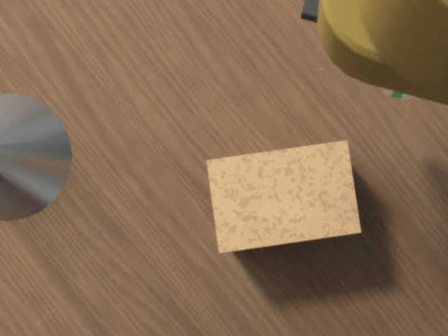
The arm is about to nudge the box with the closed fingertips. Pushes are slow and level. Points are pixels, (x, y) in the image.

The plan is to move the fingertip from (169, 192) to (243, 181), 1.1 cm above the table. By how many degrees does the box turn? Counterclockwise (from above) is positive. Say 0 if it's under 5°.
-13
